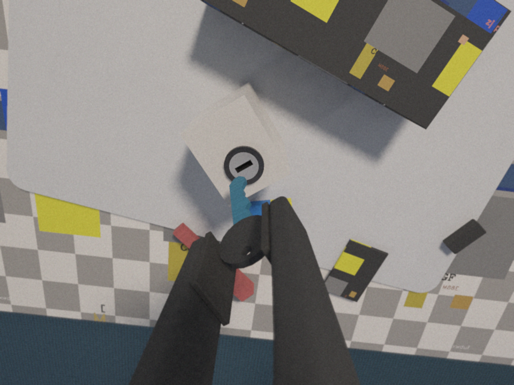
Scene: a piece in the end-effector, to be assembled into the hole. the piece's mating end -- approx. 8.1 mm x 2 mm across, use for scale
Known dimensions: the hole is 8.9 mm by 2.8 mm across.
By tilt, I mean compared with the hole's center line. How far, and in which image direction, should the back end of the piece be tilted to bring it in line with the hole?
10.1° to the left
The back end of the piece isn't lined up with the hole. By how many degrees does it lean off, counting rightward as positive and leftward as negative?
+10.1°
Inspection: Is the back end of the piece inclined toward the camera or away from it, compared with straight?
The back end is inclined 9.9° away from the camera.
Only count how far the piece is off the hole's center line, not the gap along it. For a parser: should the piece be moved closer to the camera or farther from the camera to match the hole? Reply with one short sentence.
It should be moved closer to the camera.
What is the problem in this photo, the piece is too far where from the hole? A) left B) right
A
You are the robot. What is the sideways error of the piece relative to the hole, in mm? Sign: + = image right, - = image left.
-2 mm
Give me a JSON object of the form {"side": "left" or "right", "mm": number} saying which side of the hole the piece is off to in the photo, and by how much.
{"side": "left", "mm": 2}
